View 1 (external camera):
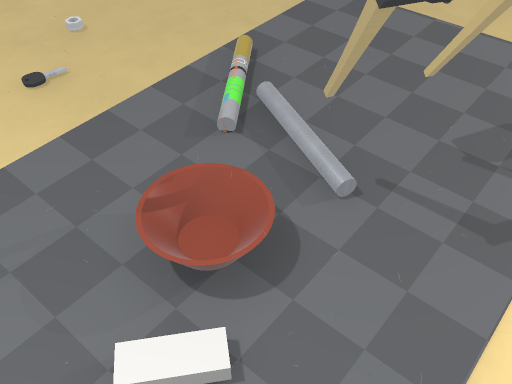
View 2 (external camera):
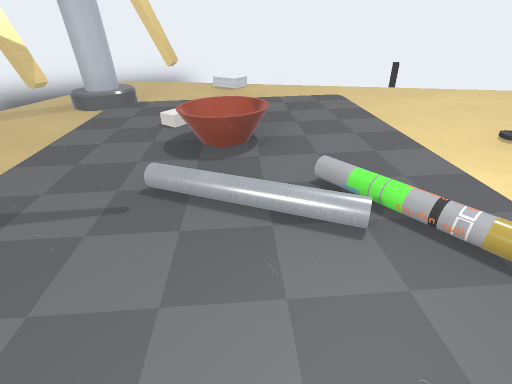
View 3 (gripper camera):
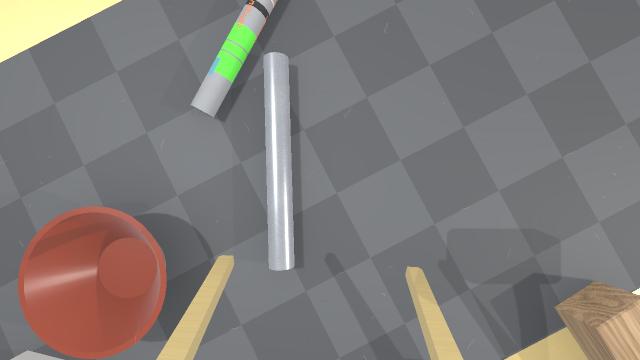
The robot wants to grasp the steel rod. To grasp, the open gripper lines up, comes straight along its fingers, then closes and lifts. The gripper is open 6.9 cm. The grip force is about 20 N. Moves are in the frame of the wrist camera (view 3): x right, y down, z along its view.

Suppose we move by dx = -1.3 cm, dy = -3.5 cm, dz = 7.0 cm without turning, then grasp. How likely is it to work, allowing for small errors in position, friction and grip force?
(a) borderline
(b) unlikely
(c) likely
a

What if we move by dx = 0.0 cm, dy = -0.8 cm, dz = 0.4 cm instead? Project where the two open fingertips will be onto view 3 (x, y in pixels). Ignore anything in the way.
(237, 236) and (402, 247)

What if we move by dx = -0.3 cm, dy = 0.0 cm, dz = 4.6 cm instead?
(254, 235) and (375, 242)

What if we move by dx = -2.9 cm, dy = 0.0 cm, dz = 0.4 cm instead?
(166, 256) and (331, 267)

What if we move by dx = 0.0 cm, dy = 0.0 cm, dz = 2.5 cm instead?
(250, 244) and (389, 252)

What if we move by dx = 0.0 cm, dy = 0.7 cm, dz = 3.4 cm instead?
(254, 253) and (385, 261)

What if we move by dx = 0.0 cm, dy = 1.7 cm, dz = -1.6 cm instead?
(219, 322) and (421, 336)
